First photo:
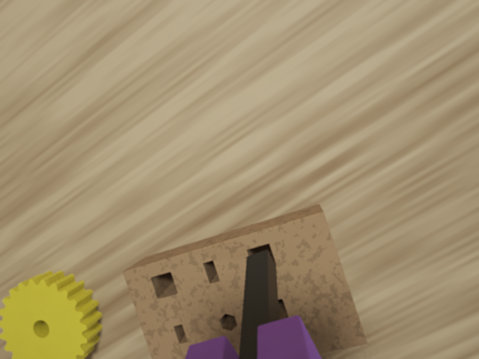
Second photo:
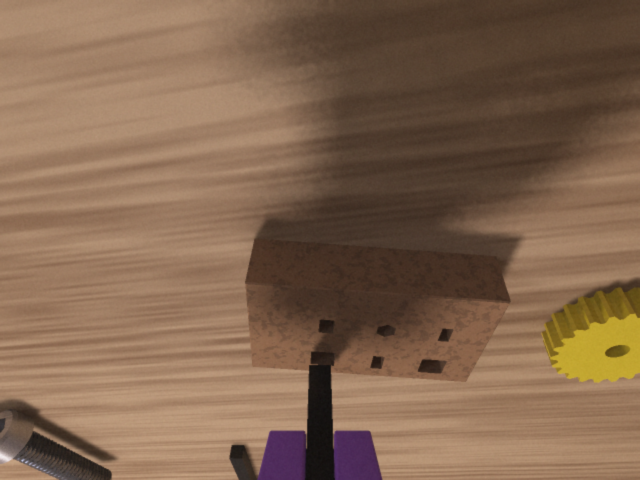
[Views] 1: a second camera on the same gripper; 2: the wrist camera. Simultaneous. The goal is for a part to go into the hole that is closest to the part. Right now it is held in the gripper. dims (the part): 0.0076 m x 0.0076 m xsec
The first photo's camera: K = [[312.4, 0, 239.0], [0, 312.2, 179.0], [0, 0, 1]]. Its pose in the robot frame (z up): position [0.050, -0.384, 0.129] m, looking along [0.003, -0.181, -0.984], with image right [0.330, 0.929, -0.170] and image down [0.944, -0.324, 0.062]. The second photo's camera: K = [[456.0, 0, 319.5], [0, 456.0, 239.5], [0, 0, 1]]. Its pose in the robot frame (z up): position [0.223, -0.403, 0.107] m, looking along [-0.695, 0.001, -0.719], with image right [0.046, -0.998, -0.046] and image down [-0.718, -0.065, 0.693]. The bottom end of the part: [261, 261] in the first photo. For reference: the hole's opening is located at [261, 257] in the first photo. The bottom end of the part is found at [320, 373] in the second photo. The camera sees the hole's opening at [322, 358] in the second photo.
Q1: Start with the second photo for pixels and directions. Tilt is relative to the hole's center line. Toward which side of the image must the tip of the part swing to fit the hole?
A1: Right

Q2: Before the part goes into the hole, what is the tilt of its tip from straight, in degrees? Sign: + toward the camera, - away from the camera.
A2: -20.3°

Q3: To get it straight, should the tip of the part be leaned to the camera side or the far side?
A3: Lean it 20.3° to the camera side.

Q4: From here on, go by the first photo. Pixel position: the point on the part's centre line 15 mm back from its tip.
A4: [261, 293]

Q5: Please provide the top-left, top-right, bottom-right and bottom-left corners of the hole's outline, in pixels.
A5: [246, 249], [269, 243], [276, 266], [254, 272]

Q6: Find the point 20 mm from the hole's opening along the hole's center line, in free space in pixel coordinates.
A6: [254, 278]

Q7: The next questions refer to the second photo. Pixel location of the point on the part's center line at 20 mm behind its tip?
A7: [320, 417]

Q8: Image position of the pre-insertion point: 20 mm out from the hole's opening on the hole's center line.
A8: [320, 412]

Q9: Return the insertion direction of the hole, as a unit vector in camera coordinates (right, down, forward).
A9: [0.05, -0.69, 0.72]

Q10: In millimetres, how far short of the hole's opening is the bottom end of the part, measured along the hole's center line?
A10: 6 mm

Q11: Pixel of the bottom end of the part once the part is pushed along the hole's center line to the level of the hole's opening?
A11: [320, 359]

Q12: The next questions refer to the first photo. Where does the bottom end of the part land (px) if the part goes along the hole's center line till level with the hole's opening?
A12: [263, 256]
